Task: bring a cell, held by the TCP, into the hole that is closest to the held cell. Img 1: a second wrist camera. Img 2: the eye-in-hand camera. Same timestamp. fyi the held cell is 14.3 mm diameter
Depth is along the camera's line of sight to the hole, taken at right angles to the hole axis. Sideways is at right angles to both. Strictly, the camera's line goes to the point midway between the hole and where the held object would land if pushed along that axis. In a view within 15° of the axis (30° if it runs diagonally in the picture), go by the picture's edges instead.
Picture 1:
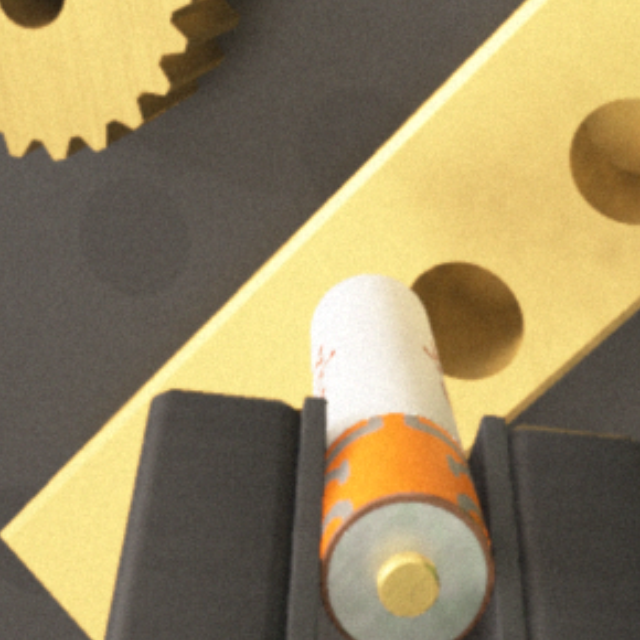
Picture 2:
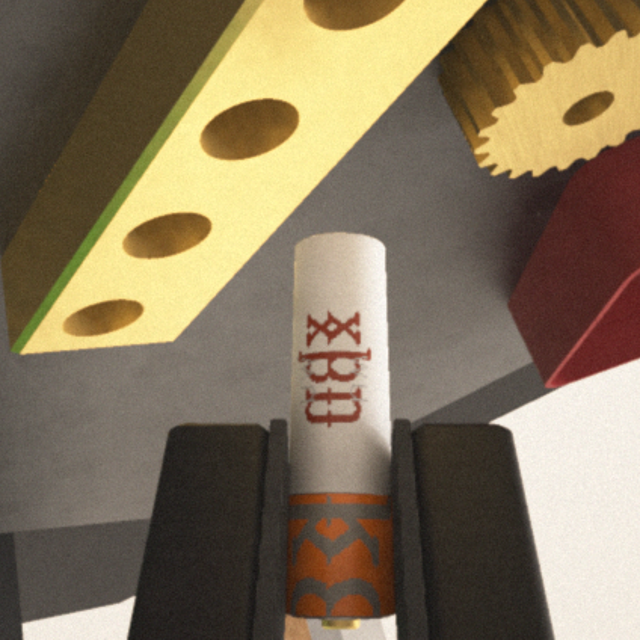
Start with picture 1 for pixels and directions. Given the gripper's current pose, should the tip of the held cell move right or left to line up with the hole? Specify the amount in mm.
Right, 9.9 mm
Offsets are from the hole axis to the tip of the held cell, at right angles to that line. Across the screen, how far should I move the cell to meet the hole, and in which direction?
9.9 mm to the right
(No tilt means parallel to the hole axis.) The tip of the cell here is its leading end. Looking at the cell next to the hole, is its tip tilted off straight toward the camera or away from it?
Its tip is tilted off away from the camera.
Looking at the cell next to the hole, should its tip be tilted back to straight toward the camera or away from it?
Its tip should be tilted back toward the camera.
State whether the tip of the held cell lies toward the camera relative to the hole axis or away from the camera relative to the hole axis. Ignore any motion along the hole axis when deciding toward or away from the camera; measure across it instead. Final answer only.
Toward
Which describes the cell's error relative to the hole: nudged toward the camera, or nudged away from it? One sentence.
It's nudged toward the camera.
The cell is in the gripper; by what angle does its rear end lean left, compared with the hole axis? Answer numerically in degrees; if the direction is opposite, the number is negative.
-16
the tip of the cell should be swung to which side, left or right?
right
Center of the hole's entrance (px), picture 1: (462, 321)
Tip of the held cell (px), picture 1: (369, 330)
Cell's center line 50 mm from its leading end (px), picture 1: (407, 579)
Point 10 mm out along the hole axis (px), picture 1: (447, 353)
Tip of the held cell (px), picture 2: (339, 246)
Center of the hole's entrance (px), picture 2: (250, 130)
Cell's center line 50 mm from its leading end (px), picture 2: (340, 616)
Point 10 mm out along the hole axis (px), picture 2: (266, 180)
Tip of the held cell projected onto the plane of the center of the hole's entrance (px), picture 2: (299, 137)
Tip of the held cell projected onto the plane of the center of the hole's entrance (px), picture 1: (412, 263)
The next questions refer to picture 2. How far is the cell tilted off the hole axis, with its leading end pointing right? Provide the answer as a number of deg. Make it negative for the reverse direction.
19
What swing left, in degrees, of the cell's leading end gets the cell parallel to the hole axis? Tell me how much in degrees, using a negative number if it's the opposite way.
19
